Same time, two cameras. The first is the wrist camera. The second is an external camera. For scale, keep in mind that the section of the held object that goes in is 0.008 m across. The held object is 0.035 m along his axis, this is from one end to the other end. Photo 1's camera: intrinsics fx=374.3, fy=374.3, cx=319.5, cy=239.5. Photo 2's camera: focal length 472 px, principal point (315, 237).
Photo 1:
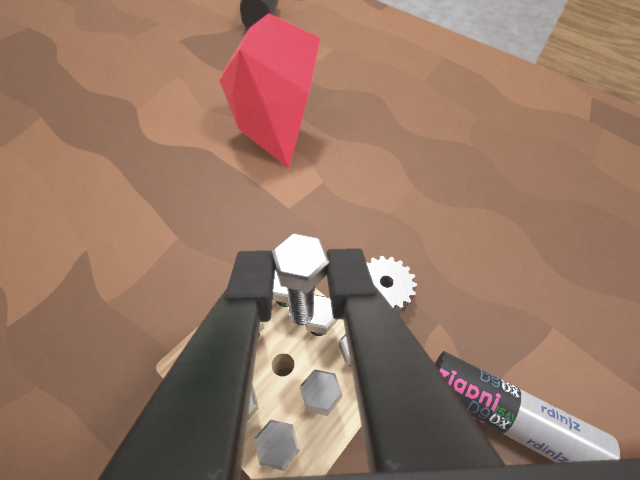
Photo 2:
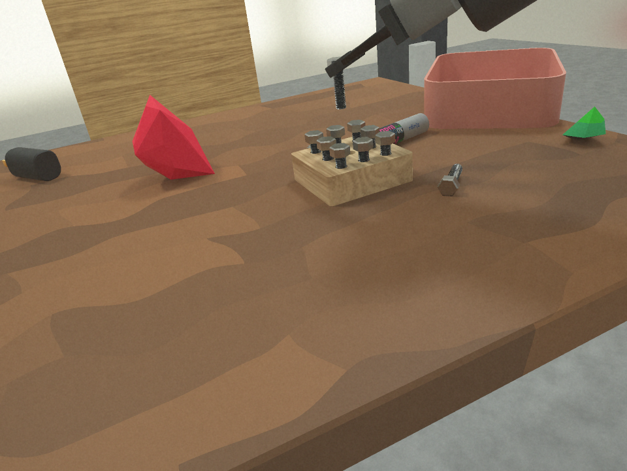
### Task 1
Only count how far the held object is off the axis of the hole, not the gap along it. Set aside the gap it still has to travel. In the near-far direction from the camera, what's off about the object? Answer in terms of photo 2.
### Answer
It's too far from the camera.
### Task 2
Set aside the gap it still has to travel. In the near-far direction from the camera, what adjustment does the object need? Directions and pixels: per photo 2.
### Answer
Move it nearer the camera.
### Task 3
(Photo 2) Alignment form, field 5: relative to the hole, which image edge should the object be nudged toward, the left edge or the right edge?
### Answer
Right edge
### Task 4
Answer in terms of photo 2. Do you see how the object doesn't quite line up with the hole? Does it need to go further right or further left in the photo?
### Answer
It needs to go further right.
